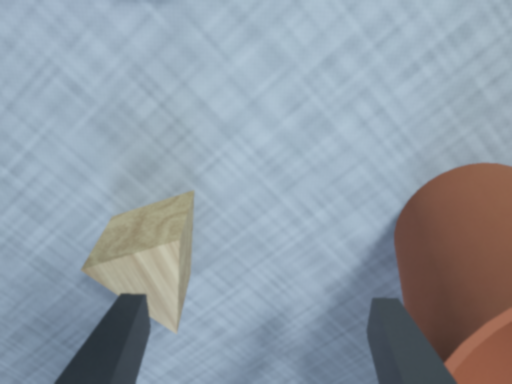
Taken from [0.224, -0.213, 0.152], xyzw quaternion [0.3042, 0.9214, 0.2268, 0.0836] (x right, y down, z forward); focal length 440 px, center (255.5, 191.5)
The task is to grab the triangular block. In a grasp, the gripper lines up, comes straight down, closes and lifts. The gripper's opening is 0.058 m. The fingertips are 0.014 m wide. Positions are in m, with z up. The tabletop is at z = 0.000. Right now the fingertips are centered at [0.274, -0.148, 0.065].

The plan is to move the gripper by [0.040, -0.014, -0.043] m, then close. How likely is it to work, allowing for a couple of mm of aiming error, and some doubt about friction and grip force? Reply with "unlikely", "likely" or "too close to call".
likely
